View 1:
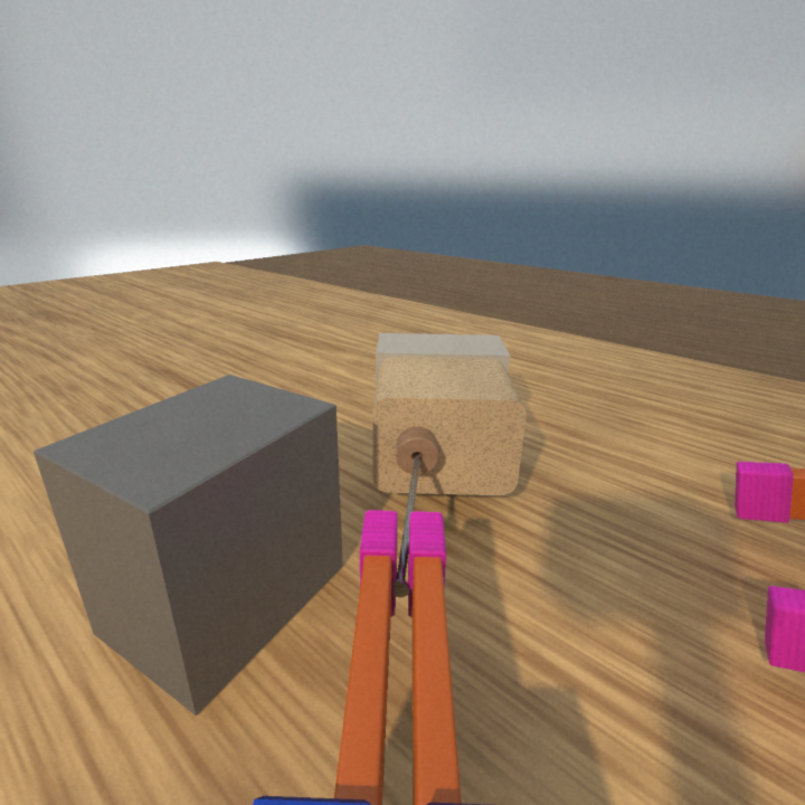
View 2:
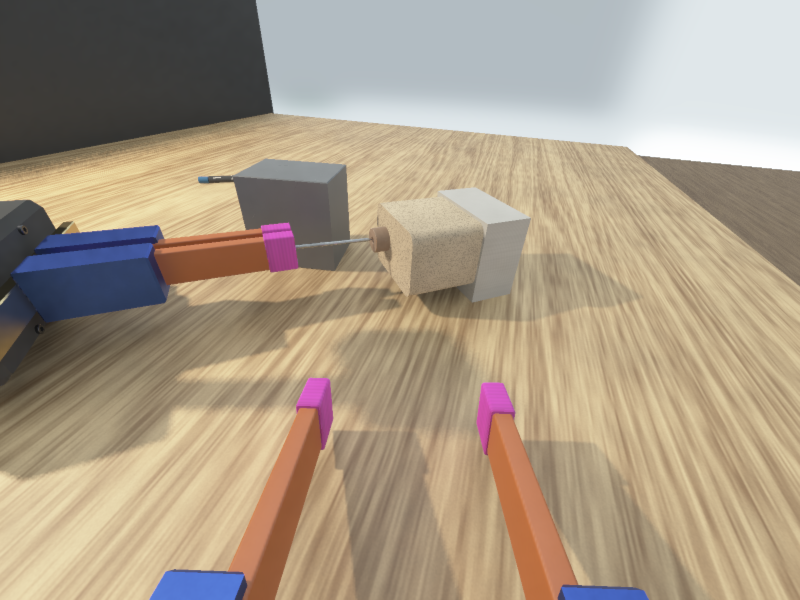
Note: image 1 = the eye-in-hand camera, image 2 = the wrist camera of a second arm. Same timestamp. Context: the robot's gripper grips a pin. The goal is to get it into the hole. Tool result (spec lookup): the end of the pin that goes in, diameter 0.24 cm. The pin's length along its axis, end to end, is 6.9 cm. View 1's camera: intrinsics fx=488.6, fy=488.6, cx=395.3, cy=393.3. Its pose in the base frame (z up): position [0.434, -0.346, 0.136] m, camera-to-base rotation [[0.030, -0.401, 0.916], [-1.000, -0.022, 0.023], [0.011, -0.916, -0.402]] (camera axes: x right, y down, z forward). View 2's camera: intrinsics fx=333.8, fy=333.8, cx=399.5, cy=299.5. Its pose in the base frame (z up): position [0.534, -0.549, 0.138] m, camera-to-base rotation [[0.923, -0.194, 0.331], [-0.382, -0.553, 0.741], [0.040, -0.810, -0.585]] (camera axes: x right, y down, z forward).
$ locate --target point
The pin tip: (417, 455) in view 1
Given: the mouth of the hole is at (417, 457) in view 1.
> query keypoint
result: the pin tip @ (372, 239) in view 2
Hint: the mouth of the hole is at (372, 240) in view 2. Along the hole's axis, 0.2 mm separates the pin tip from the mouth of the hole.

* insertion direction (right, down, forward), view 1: [0.03, -0.40, 0.92]
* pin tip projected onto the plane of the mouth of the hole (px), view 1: (417, 454)
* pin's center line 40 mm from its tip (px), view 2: (312, 245)
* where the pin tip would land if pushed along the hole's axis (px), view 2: (372, 239)
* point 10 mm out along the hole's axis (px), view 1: (417, 471)
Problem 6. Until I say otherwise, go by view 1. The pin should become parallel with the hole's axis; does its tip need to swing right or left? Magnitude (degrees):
left, 5°
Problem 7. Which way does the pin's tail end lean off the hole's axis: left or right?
left
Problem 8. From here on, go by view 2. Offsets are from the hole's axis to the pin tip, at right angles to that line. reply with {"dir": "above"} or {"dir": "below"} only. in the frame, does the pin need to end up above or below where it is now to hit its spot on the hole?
{"dir": "below"}
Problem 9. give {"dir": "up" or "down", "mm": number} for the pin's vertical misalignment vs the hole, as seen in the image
{"dir": "up", "mm": 1}
